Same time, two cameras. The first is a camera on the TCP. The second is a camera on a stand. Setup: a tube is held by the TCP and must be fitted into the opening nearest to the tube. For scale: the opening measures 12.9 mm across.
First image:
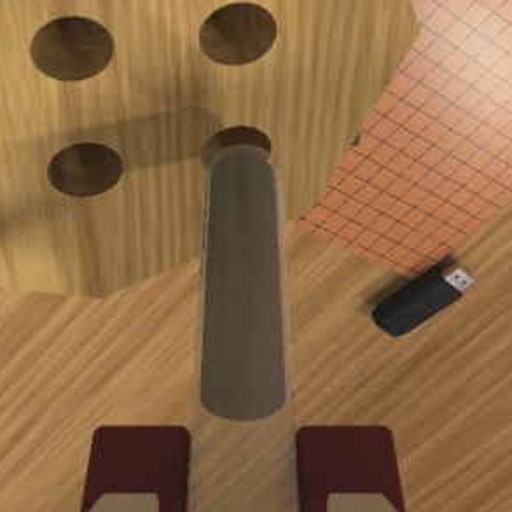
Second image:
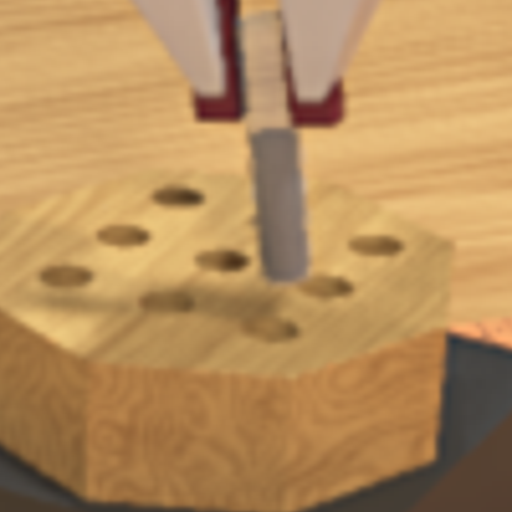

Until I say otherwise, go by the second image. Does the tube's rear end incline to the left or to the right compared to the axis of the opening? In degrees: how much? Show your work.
Tip at [286, 277]
50 mm back along its center line: [267, 55]
If it were straight, that would be at [300, 59]
The difference has a component of 34.1 px to the left
At about 4.72 px/mm, that's 34.1 / 4.72 = 7.2 mm
Its rear end leans asin(7.2 / 50) = 8° that way, so its tip points to the right
Answer: left, 8°
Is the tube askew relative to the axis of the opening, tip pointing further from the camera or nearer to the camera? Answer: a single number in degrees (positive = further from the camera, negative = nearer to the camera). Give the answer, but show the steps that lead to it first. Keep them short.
If it were straight, the tube would be seen about 65° from end-on
It's seen about 69° from end-on
Its rear end leans 69 - 65 = 4° further from the camera, so its tip points nearer to the camera
Answer: -4
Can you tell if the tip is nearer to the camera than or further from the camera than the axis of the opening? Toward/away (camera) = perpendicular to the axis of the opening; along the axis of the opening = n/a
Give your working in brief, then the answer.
The second image: tip at [286, 277], opening at [270, 329]
The first image: tip at [242, 168], opening at [236, 153]
Let g be the gap along the axis, d the offset away from the second image's camera, and s the offset to the right in the second image
s ≈ 2.7 mm
In the second image it looks 11.6 mm out along the axis: 0.9 g + 0.43 d = 11.6
In the first image it looks 2.5 mm out along the axis: 0.75 g - 0.63 d - 0.2 s = 2.5
Solving: g = 9.7 mm, d = 6.7 mm
Answer: further
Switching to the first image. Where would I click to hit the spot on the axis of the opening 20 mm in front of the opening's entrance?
[255, 257]
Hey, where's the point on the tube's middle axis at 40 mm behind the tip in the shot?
[242, 474]
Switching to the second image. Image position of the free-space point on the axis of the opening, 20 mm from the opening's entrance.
[276, 245]
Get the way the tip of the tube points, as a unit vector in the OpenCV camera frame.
[0.14, 0.84, 0.52]
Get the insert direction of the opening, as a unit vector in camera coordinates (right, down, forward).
[0.01, 0.81, 0.59]
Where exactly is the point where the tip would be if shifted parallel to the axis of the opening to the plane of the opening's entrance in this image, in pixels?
[283, 317]
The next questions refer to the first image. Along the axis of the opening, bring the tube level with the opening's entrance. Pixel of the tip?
[234, 123]
